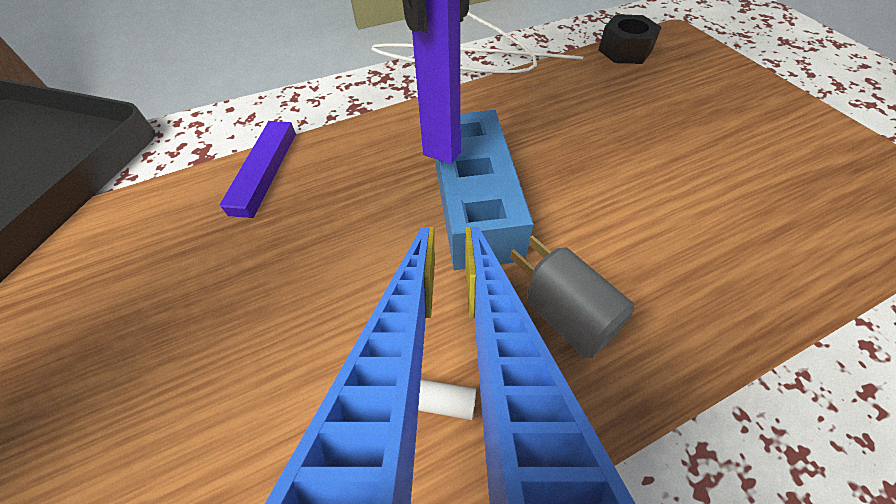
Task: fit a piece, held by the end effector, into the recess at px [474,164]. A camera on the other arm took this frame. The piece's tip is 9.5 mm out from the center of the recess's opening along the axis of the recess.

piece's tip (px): [442, 155]
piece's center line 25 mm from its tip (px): [440, 111]
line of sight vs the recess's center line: 47 degrees
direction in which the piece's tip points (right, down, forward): [0.02, 0.65, 0.76]
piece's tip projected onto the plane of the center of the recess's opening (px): [442, 168]

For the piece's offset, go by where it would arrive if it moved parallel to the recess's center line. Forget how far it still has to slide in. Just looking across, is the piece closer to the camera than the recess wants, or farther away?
closer

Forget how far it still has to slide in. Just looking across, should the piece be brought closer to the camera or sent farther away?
farther away

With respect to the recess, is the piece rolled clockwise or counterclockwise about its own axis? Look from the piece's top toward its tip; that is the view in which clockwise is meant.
clockwise

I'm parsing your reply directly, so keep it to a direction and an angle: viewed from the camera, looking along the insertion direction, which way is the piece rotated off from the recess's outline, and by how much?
clockwise 36°

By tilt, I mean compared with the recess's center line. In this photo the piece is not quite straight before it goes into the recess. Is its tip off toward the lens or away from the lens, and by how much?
Toward the lens, 5°

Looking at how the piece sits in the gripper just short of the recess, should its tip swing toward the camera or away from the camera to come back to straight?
Its tip should swing 5° away from the camera.

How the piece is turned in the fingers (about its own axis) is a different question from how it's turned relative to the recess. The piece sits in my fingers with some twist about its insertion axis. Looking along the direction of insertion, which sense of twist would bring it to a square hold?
Clockwise

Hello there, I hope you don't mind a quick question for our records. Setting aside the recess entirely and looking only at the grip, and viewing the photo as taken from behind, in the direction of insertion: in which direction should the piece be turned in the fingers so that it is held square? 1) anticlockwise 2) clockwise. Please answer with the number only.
2
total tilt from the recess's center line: 5 degrees
